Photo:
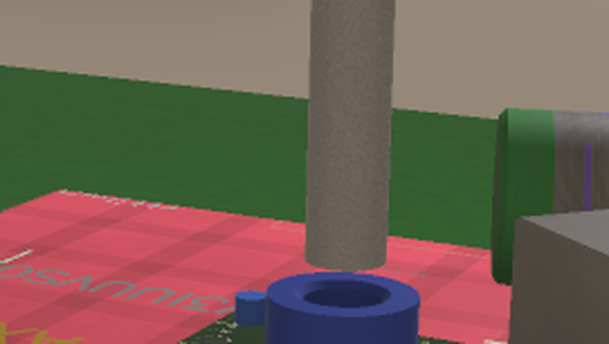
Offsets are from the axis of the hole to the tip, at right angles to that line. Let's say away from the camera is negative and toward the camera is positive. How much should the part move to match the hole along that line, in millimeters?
-3 mm
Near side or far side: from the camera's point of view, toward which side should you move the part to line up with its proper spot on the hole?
Far side
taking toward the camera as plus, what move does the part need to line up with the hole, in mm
-3 mm
